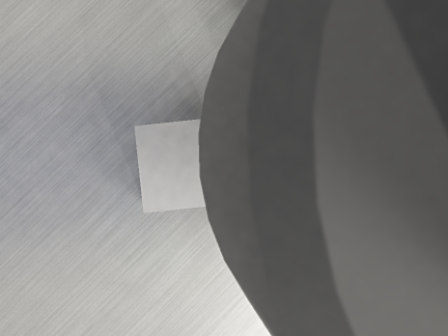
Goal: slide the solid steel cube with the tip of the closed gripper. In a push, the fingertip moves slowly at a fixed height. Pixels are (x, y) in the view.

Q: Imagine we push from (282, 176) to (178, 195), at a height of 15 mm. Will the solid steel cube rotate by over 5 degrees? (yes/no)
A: yes
